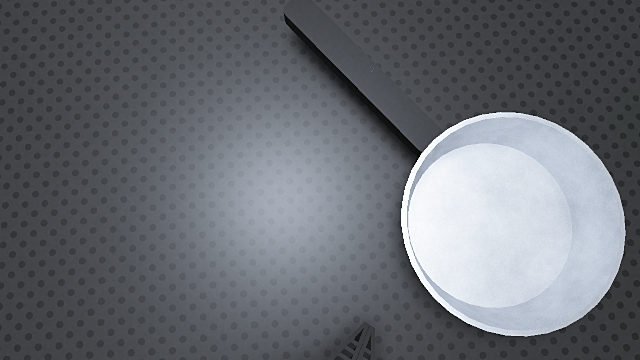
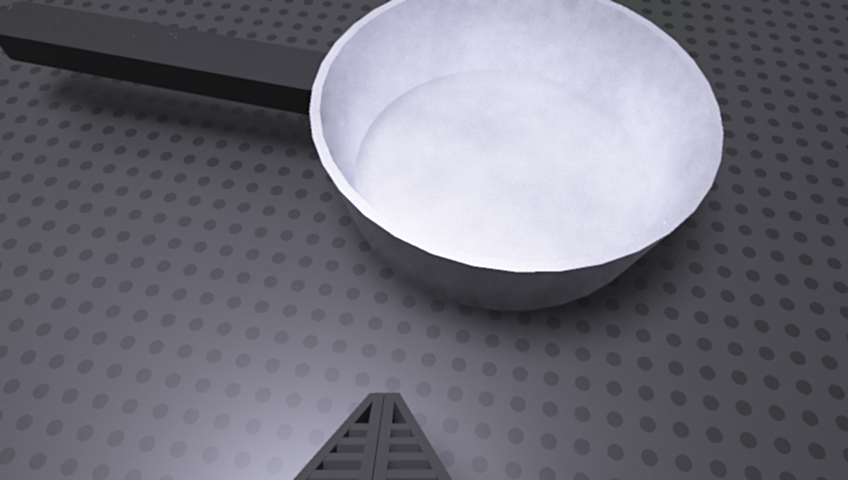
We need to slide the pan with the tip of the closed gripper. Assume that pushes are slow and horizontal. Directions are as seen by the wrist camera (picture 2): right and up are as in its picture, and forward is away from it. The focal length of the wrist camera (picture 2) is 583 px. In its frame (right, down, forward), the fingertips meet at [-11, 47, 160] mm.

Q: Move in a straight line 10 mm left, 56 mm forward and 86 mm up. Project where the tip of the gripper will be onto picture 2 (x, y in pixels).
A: [368, 136]

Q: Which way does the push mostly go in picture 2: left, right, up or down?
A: up

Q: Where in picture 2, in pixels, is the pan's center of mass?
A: [476, 144]

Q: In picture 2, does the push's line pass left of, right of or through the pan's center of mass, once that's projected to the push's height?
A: Left of it

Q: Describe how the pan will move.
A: It slides, and turns clockwise by about 25° (seen from above).

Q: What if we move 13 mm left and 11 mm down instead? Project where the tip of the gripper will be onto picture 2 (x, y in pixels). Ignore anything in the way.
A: [336, 451]
